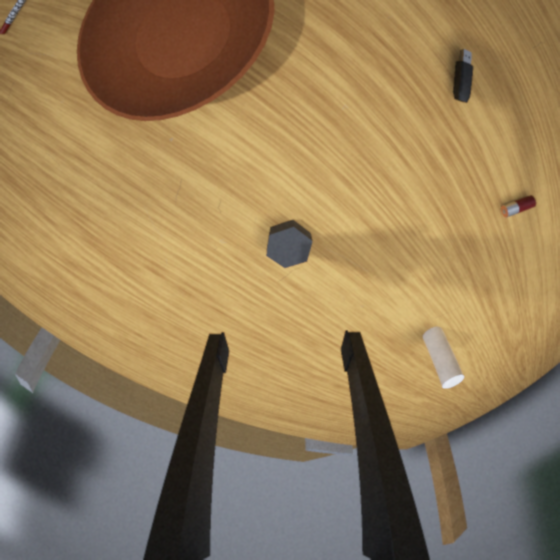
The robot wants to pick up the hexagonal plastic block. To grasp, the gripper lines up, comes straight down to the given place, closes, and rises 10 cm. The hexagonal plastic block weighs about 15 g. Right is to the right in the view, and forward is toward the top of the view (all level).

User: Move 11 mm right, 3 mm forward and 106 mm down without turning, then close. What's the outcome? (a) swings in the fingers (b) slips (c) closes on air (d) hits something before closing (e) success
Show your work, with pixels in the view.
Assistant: Open fingertips: [259, 239] and [333, 238]
Their height above the table: 7 mm
Way in: clear.
The fingers overlap it by 8 mm from their tips.
Width at the pads: 38 mm
Once gripped, the pads press on it about 5° from head-on.
Weight: about 15 g
Center of mass: [288, 244], 6 mm horizontally from the middle of where it's gripped
The pads can hold that.
Answer: e
